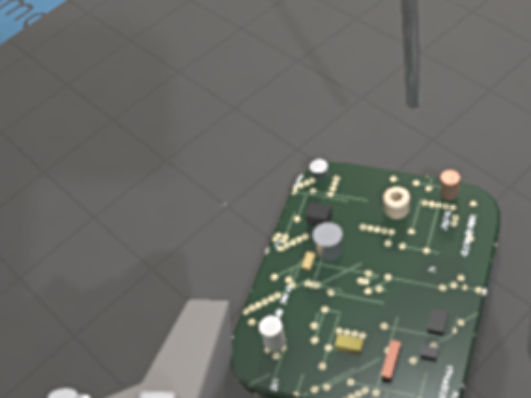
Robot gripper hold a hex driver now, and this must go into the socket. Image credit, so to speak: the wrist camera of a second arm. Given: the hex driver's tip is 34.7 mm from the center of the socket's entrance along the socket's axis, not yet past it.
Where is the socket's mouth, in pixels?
[396, 196]
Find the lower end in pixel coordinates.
[413, 104]
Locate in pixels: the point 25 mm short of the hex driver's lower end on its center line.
[410, 26]
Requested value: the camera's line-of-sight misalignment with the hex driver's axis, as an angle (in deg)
44 deg
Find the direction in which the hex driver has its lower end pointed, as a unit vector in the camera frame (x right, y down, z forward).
[0.08, 0.57, 0.82]
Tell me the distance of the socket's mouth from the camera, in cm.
23.4 cm
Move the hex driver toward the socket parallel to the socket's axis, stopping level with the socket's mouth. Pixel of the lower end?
[414, 194]
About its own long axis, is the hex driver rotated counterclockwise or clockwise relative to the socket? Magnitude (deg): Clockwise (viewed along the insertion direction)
Hard to tell from this view: somewhere between 36 deg clockwise and 6 deg counterclockwise. A closer look or another angle would help.
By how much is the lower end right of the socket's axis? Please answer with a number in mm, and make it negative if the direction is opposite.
5.0
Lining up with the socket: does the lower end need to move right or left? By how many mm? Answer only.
left, 5.0 mm
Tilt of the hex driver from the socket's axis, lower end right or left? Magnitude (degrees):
right, 1 deg
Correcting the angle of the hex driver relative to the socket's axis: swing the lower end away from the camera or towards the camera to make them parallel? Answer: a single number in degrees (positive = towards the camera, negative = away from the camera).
1
